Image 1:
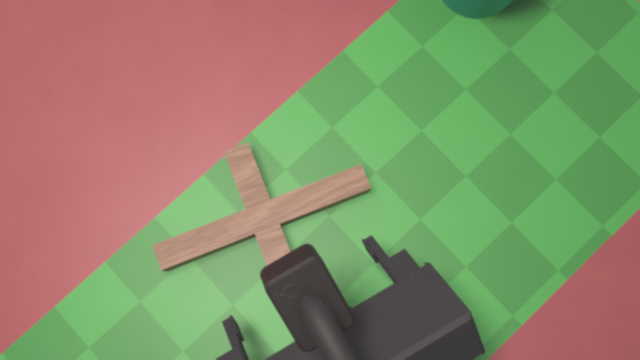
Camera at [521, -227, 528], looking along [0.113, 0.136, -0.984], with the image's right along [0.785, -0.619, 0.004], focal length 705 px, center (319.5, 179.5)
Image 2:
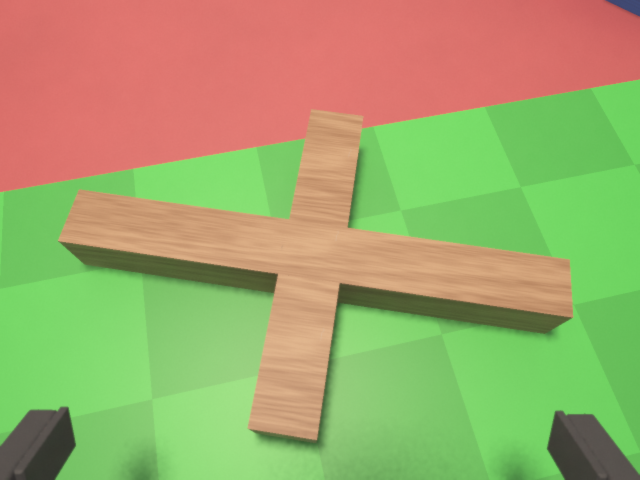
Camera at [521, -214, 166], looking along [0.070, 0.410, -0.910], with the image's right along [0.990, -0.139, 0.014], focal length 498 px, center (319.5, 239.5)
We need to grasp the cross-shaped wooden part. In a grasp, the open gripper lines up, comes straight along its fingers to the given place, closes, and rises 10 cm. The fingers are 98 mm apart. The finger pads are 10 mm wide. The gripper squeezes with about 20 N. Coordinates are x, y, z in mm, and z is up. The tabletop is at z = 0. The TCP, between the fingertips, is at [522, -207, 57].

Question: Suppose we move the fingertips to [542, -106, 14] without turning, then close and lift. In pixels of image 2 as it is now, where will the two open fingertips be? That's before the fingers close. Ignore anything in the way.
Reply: [196, 138] and [462, 142]

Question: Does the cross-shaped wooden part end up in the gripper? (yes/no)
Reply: yes

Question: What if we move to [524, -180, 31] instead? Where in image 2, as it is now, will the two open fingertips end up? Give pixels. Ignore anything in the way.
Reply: [126, 330] and [481, 334]

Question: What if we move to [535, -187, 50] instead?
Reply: [145, 331] and [558, 335]

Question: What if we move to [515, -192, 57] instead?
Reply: [44, 360] and [497, 364]

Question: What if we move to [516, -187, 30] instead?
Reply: [98, 357] and [460, 361]

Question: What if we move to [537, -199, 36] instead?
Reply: [174, 391] and [560, 394]

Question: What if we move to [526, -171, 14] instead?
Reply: [153, 314] and [464, 317]
